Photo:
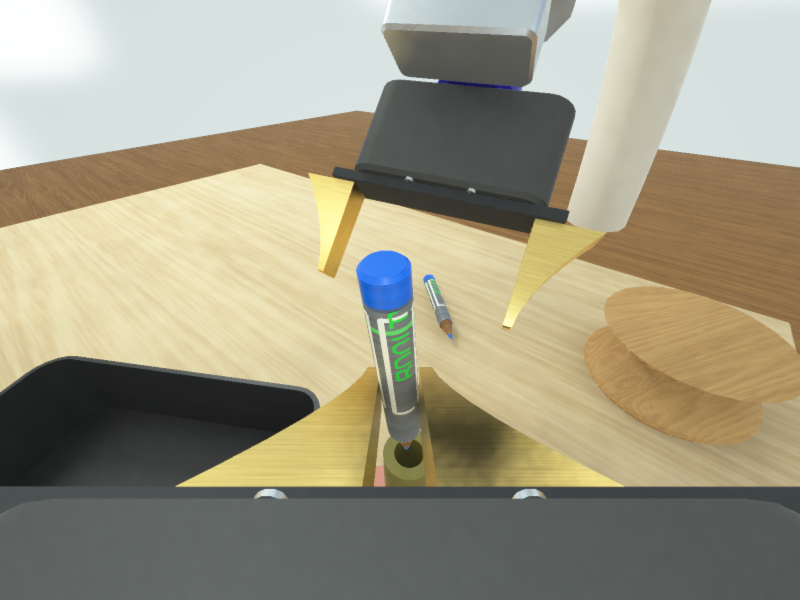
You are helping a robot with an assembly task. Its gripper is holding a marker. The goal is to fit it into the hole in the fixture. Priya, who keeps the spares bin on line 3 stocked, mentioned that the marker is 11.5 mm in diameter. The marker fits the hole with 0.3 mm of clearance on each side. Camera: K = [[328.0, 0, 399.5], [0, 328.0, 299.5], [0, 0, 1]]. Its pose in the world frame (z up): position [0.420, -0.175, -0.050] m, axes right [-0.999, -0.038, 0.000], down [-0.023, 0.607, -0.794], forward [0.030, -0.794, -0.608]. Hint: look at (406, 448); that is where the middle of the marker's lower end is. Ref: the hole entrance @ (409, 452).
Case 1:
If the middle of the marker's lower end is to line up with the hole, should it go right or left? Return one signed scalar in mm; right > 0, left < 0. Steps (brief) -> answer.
Bottom at (406, 448), hole at (409, 452)
Gap along the axis ≈ 7.2 mm
Pushed straight in, it lands at (406, 457)
Its miss has a component of 2.4 px left
Scale that way ≈ 2.51 px/mm
Offset = 2.4 / 2.51 = 1.0 mm
Answer: +1.0
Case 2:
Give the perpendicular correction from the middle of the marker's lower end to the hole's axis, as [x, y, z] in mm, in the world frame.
[-1.0, -2.0, 0.0]
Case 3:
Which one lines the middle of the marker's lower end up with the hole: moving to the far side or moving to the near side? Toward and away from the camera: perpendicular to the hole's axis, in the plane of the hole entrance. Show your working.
Bottom at (406, 448), hole at (409, 452)
Gap along the axis ≈ 7.2 mm
Pushed straight in, it lands at (406, 457)
Its miss has a component of 4.9 px to the near side
Scale that way ≈ 2.46 px/mm
Offset = 4.9 / 2.46 = 2.0 mm
Answer: Far side
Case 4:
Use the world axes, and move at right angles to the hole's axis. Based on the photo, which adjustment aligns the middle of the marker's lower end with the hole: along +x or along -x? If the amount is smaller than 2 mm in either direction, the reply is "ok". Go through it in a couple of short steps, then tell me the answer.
Move right ≈ 1.0 mm, along [-1.00, 0.01, 0.00]
Move to the far side ≈ 2.0 mm, along [-0.01, -1.00, 0.00]
x: 1.0 × -1.0 + 2.0 × -0.01 = -1.0 mm
Answer: ok
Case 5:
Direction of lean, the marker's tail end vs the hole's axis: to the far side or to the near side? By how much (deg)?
5 degrees to the near side
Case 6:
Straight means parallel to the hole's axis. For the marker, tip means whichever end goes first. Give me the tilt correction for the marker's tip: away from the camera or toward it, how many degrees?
Toward the camera, 5°
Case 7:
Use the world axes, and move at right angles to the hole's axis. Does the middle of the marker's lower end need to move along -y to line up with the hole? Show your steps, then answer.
Move right ≈ 1.0 mm, along [-1.00, 0.01, 0.00]
Move to the far side ≈ 2.0 mm, along [-0.01, -1.00, 0.00]
y: 1.0 × 0.01 + 2.0 × -1.0 = -2.0 mm
Answer: Yes
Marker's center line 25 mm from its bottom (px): (402, 415)
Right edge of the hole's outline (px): (424, 453)
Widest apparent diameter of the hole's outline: 30 px
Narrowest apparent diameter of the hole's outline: 29 px
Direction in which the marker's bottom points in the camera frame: [0.07, 0.74, 0.67]
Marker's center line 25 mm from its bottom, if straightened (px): (407, 409)
